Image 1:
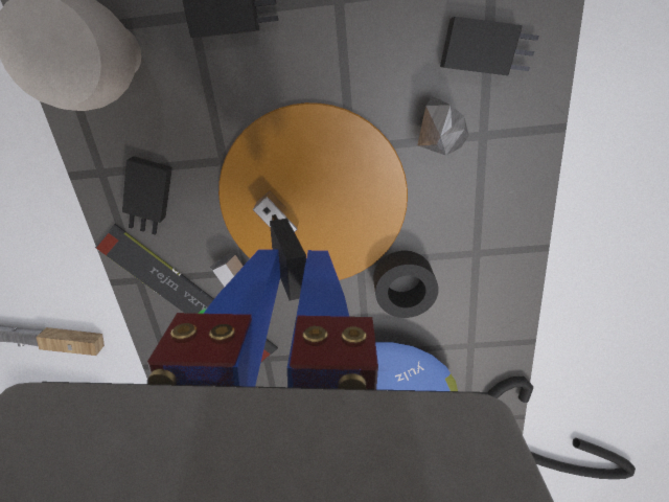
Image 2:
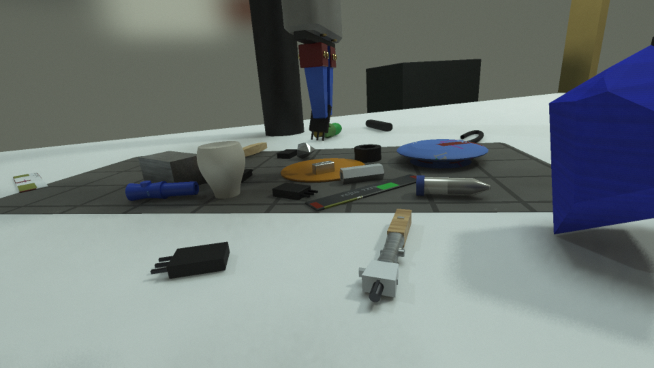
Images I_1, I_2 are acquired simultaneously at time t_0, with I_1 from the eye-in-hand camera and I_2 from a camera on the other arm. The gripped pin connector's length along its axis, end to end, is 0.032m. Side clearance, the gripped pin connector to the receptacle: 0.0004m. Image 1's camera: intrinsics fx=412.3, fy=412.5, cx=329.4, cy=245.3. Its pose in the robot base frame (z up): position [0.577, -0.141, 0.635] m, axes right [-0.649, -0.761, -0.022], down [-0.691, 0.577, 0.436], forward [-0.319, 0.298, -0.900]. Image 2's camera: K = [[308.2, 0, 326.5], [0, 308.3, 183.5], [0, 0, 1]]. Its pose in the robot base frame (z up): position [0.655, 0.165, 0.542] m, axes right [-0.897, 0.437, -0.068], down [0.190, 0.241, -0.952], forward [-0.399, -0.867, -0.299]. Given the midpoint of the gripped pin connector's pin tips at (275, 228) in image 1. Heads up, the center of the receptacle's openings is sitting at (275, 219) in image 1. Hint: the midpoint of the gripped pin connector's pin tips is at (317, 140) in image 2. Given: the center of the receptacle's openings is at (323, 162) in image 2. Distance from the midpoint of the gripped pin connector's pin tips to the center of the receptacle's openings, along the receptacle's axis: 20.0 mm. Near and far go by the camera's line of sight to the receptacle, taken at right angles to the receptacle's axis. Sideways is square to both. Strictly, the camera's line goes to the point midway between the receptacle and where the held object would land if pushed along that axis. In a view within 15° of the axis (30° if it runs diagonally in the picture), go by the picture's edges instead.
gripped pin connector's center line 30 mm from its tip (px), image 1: (296, 276)
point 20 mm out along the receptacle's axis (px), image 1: (267, 240)
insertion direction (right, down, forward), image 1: [0.02, -0.44, 0.90]
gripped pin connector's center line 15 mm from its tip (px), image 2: (319, 123)
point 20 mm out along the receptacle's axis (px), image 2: (321, 140)
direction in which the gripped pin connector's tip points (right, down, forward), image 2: [-0.14, 0.99, -0.01]
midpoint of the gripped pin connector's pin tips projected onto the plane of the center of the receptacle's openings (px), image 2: (318, 162)
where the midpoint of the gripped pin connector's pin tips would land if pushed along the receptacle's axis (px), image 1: (281, 209)

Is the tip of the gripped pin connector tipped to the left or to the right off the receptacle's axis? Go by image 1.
left

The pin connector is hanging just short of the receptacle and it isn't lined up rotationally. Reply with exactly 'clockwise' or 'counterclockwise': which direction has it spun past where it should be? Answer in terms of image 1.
clockwise

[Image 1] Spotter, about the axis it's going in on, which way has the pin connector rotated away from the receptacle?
Clockwise

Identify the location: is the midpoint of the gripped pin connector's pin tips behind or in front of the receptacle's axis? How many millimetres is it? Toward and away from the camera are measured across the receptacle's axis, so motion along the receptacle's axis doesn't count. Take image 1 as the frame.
in front, 5.5 mm

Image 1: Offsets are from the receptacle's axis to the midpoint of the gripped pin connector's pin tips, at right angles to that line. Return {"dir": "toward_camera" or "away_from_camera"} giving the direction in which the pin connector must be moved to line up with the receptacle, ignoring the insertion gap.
{"dir": "away_from_camera"}

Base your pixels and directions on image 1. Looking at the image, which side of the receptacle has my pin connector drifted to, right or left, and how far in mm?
Right, 1.1 mm

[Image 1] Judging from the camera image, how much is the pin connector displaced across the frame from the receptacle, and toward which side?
1.1 mm toward the right
